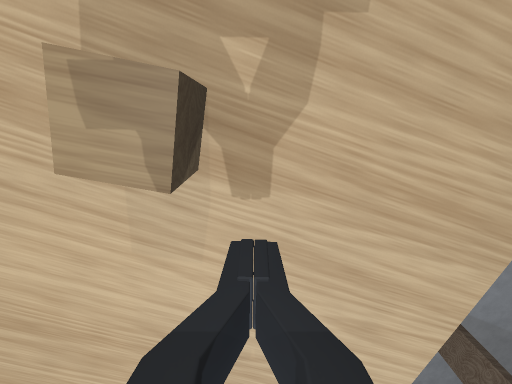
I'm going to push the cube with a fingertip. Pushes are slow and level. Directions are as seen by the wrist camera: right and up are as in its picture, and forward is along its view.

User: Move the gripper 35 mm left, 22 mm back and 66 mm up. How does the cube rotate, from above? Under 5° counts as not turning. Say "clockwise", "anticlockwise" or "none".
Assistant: anticlockwise

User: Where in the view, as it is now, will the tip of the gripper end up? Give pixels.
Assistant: (153, 94)

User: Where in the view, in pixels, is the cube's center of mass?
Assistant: (142, 124)

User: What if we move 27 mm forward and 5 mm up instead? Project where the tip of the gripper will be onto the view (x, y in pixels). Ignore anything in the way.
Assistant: (254, 238)

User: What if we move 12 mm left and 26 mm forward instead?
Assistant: (232, 248)

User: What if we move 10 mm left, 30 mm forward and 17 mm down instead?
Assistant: (237, 276)
